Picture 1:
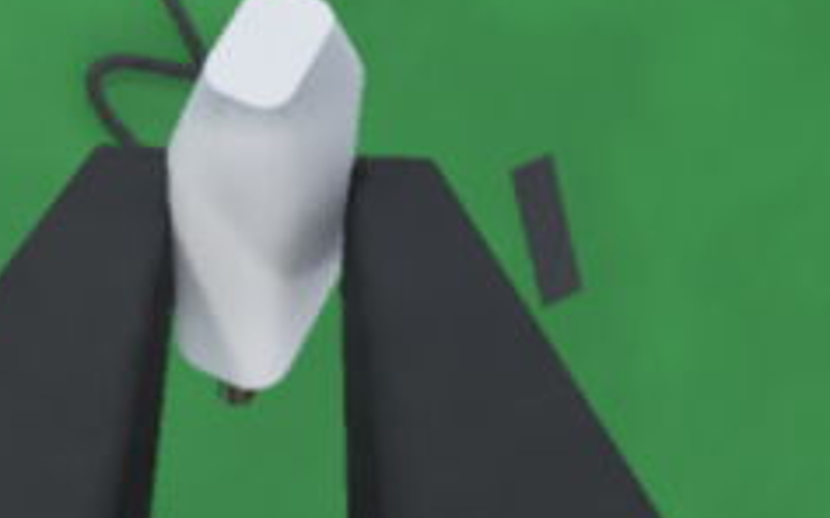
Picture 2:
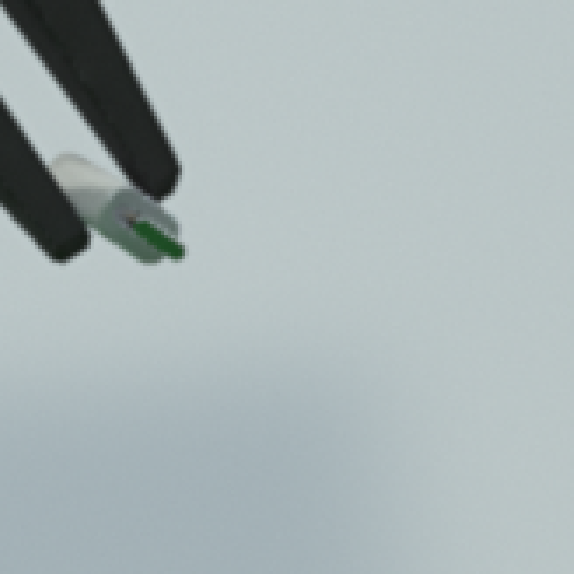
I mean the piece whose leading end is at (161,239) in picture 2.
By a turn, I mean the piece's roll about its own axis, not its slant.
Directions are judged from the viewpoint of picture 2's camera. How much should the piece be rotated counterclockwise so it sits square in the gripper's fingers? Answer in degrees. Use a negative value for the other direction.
-24
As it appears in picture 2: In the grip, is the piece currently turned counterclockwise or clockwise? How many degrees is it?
counterclockwise, 24°
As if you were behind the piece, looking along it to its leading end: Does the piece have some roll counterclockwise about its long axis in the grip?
no
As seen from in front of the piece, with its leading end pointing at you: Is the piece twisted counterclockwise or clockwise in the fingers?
counterclockwise
